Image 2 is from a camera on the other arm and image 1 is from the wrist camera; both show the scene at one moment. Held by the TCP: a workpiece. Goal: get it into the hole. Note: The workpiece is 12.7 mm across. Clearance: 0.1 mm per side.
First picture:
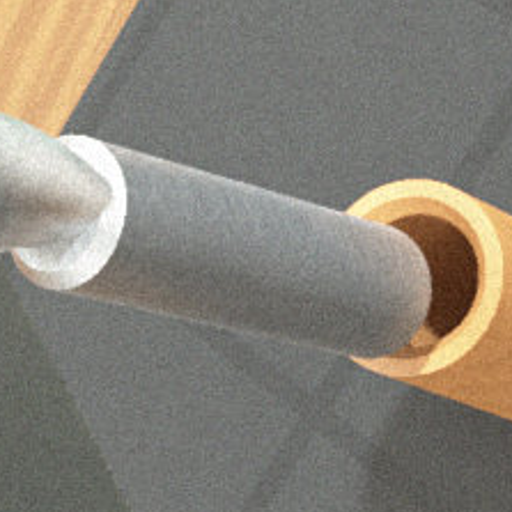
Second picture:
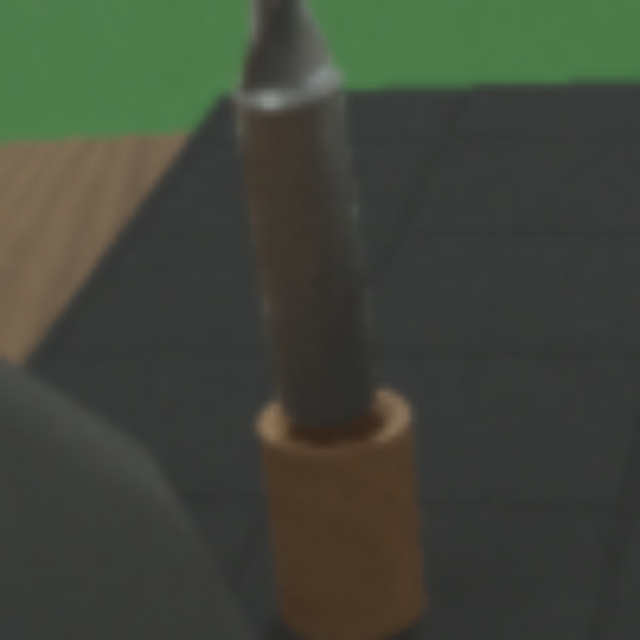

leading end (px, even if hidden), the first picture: [377, 293]
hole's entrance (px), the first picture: [406, 276]
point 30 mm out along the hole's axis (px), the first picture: [223, 199]
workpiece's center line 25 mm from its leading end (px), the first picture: [209, 249]
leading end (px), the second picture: [328, 407]
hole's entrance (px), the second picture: [334, 418]
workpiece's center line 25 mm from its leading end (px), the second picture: [305, 228]
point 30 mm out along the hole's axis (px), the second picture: [313, 197]
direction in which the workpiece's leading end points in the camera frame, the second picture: [0.18, 0.85, 0.49]
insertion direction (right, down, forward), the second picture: [0.15, 0.89, 0.43]
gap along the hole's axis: 0.003 m
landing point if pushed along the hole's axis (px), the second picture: [330, 427]
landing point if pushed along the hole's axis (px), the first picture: [393, 299]

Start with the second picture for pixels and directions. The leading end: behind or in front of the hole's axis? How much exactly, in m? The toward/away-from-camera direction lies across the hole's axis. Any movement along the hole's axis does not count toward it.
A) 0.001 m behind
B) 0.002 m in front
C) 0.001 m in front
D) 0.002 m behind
B

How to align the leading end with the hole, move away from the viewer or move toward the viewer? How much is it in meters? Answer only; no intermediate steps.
away, 0.002 m

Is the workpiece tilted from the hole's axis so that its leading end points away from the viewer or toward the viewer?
away

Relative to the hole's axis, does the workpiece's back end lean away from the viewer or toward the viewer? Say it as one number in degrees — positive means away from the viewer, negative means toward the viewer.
-4

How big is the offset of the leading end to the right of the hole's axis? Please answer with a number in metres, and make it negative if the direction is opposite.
-0.001

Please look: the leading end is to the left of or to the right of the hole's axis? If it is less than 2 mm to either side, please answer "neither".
neither

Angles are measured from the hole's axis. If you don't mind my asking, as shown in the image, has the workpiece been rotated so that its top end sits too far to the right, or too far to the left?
Its top end sits 2° too far to the left.

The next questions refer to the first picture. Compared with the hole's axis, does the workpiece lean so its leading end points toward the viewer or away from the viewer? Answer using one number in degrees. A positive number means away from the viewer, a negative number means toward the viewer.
-1

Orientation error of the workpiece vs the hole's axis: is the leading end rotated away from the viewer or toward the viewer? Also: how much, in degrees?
toward, 1°
